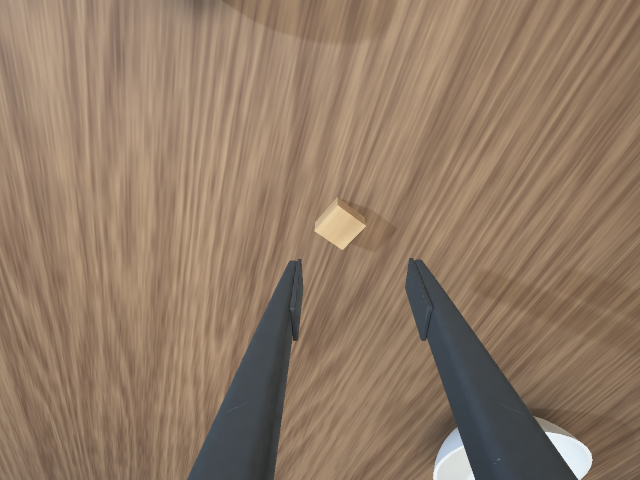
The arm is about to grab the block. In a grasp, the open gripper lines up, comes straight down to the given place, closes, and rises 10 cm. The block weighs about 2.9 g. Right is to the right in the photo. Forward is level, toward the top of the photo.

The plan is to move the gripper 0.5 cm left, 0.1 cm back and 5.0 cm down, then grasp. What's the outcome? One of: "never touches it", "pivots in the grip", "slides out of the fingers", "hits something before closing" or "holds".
holds

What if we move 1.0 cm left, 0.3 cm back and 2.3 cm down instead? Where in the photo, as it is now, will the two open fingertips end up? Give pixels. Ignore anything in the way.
(287, 251) and (378, 250)

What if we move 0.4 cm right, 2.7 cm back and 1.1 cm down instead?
(312, 302) and (402, 301)

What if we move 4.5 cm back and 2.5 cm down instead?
(307, 308) and (387, 308)

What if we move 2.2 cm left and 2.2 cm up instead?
(244, 307) and (363, 306)
